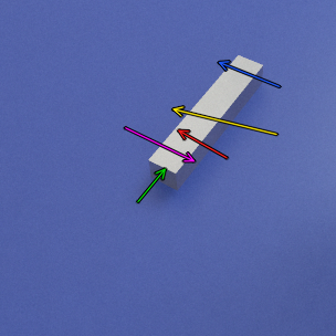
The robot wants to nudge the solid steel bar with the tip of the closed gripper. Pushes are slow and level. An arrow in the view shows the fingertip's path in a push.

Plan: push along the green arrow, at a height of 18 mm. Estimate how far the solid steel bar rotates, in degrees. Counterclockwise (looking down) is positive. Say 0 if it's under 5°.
0
